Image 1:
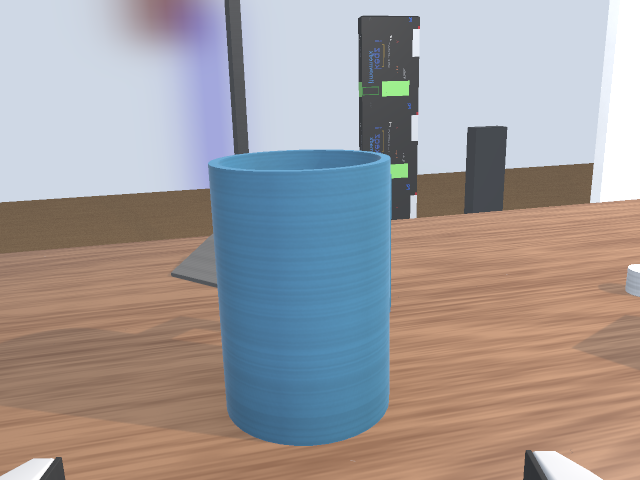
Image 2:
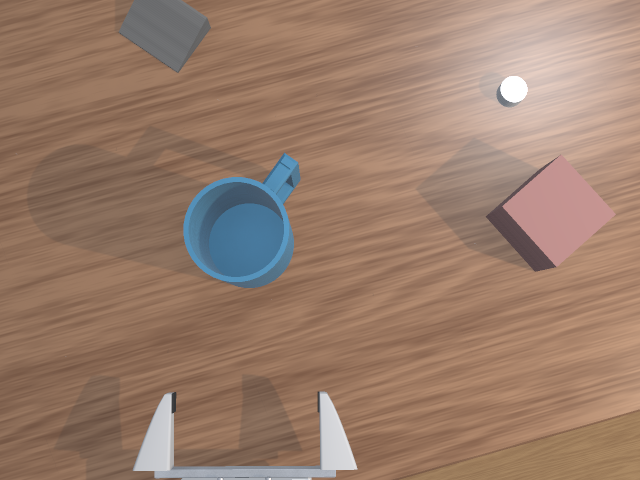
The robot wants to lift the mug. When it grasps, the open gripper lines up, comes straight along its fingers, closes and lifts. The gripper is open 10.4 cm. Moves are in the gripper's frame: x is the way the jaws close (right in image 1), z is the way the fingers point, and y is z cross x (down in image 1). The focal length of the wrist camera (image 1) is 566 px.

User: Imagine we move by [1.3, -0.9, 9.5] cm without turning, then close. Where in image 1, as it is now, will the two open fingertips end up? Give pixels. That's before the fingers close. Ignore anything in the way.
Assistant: [206, 295] and [476, 290]

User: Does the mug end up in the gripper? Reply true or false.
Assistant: false
